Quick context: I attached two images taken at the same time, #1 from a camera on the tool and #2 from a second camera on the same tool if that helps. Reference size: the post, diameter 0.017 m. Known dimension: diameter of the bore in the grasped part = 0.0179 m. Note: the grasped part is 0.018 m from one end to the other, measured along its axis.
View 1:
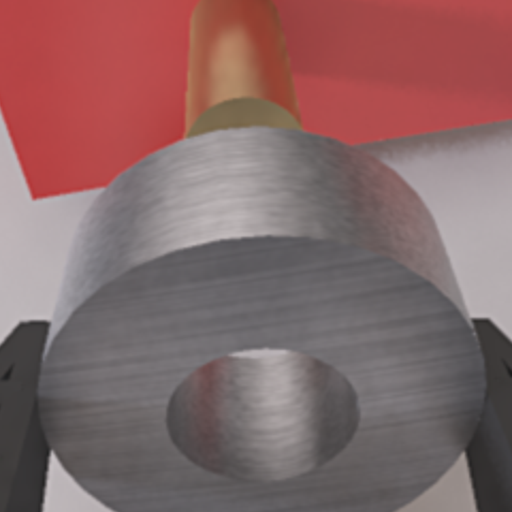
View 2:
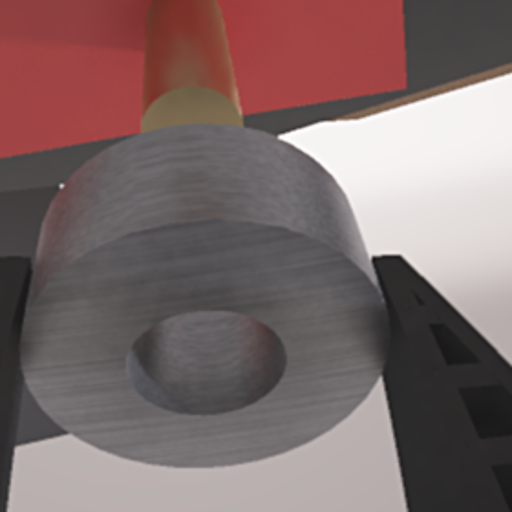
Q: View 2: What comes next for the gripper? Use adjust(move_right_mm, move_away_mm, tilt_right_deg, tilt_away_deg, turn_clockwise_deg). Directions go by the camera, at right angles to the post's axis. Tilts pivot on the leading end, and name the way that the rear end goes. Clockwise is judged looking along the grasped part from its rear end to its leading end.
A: adjust(0.1, -0.2, 0, 0, 0)
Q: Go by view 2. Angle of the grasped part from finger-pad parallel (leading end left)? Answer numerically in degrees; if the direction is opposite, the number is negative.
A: 0
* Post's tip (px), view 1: (245, 152)
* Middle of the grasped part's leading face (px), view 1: (256, 297)
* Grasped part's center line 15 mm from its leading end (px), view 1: (262, 397)
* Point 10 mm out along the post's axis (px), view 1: (248, 190)
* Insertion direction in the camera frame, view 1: [0.02, -0.57, 0.82]
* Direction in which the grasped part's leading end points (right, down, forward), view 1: [0.02, -0.57, 0.82]
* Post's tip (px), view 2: (192, 132)
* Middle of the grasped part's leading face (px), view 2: (199, 261)
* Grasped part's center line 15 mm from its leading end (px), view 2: (205, 347)
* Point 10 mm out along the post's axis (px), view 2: (194, 166)
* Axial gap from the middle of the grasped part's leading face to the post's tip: 32.0 mm
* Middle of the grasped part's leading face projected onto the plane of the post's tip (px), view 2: (191, 133)
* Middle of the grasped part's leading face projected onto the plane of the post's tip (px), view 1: (246, 150)
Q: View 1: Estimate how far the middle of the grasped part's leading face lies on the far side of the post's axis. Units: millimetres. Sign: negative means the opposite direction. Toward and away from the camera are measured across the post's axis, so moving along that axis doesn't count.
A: -0.2
